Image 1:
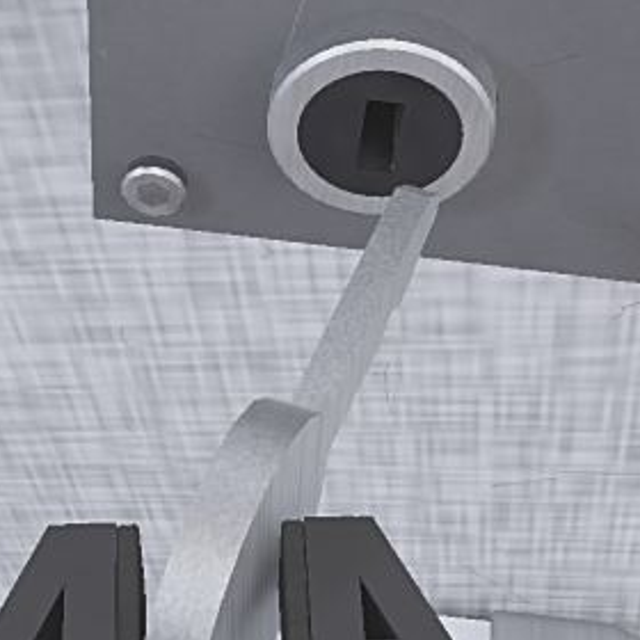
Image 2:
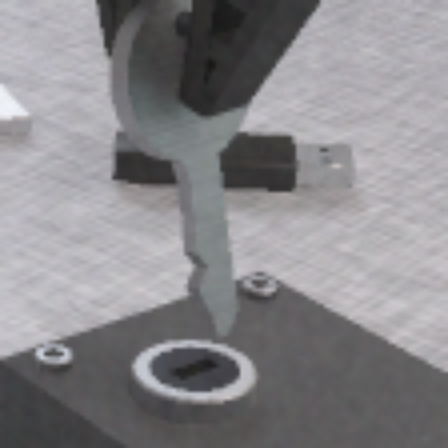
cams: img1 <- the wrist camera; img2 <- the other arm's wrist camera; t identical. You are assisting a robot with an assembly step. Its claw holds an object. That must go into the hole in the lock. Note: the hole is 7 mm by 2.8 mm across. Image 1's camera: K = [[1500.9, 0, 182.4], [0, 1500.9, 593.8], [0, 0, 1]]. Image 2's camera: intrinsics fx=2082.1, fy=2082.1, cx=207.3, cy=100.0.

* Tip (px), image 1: (421, 199)
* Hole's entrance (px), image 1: (379, 136)
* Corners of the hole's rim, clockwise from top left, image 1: (367, 99), (405, 103), (390, 171), (354, 167)
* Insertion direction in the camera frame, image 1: [0.13, -0.86, 0.49]
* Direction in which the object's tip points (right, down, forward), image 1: [0.40, -0.79, 0.47]
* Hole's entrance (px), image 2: (194, 369)
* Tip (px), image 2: (216, 335)
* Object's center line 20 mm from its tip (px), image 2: (198, 192)
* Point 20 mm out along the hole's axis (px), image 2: (202, 238)
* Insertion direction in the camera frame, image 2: [-0.05, 0.93, 0.36]
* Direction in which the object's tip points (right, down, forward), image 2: [0.13, 0.98, 0.15]
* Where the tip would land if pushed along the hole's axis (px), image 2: (214, 378)
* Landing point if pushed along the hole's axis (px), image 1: (425, 136)
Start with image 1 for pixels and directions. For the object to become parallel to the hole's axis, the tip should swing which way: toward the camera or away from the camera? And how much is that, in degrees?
Toward, 2°
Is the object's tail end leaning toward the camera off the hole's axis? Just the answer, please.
Yes
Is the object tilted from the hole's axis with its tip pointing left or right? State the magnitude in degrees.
Right, 16°
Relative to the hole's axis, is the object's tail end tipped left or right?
Left
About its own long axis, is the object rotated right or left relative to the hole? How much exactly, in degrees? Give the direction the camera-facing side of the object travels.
Left, 4°
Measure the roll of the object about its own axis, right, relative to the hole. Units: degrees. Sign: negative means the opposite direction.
-4
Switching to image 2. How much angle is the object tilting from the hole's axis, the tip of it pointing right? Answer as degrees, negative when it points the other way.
+11
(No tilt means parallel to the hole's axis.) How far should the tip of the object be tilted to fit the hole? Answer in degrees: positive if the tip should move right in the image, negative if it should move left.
-11°
